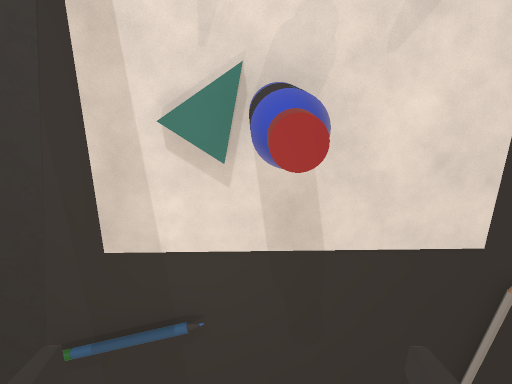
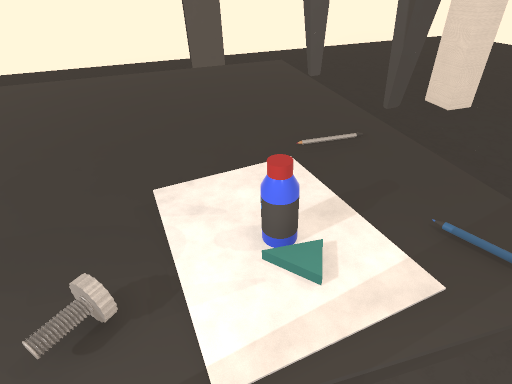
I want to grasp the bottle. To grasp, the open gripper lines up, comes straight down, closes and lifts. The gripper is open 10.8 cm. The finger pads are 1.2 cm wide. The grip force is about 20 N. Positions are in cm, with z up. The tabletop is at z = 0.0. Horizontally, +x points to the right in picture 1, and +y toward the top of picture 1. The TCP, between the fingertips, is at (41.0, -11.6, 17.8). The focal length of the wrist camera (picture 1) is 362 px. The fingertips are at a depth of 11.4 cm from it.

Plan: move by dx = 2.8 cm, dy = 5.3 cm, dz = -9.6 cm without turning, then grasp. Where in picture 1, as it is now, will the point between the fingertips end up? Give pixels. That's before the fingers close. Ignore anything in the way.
(294, 133)

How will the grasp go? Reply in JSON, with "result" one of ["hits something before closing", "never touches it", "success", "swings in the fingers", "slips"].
{"result": "success"}

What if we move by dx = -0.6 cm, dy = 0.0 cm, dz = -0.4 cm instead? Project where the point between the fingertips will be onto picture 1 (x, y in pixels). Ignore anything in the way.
(220, 349)
